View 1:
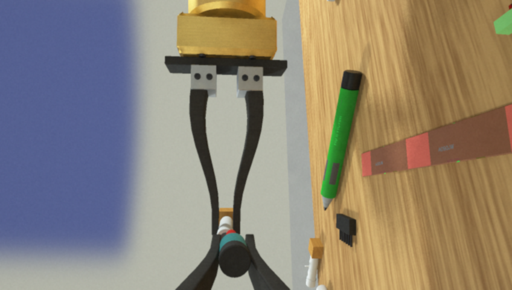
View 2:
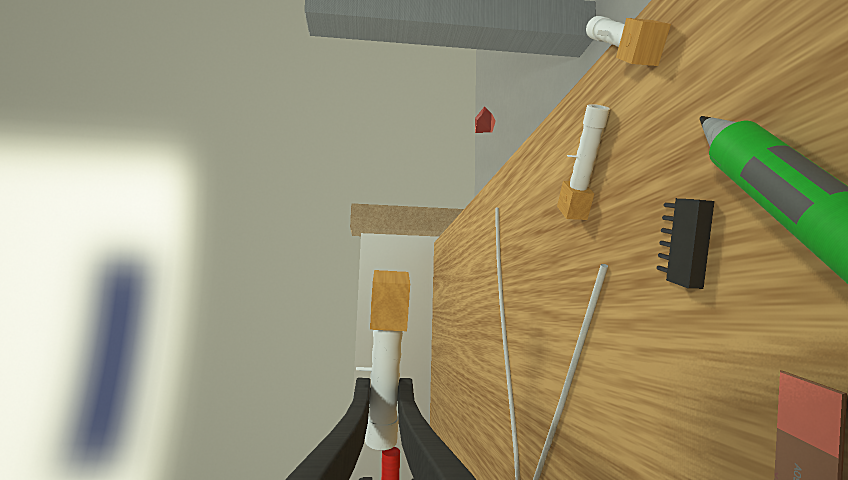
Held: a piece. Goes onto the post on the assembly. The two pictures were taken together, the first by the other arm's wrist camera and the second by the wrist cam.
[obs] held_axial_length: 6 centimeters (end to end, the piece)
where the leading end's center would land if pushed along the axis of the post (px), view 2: (380, 447)
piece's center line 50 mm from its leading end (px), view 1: (226, 220)
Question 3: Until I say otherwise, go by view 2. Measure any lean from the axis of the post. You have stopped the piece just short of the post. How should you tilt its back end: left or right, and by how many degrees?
Left, 2°
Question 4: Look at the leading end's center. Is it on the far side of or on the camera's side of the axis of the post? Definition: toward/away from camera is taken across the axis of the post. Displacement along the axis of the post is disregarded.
far side
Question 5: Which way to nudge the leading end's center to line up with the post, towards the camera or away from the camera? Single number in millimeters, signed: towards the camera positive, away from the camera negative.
2.4
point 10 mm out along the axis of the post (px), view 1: (230, 231)
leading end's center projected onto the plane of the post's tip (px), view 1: (225, 238)
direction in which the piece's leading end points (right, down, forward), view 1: [0.07, -0.05, -1.00]
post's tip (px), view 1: (231, 234)
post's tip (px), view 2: (391, 451)
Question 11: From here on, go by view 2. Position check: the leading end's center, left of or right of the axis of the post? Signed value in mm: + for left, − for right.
3.6
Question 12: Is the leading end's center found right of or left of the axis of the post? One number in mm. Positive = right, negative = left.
-3.6
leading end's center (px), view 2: (381, 441)
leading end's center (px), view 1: (225, 237)
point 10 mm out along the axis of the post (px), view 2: (391, 424)
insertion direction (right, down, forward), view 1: [0.10, -0.08, -0.99]
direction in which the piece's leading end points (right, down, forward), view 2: [-0.07, 0.99, 0.15]
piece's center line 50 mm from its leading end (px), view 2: (389, 306)
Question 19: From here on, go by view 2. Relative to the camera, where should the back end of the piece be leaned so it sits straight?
Away from the camera
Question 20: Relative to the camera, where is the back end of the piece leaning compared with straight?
Toward the camera
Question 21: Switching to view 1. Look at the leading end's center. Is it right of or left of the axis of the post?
left
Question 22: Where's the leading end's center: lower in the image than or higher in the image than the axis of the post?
lower
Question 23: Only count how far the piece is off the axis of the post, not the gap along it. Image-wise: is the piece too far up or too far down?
Too far down
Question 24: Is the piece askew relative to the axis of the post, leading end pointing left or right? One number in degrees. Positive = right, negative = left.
-2
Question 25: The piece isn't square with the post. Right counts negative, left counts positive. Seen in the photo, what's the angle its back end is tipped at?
-2°
